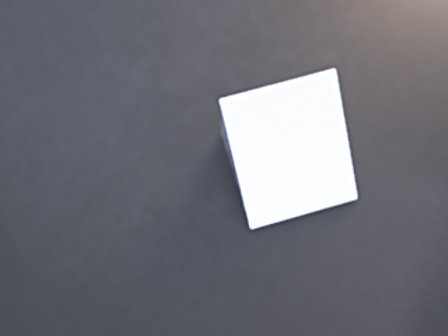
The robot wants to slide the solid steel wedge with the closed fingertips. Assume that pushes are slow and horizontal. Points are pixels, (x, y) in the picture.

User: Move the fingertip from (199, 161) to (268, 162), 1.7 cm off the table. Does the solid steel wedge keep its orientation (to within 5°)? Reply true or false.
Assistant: false
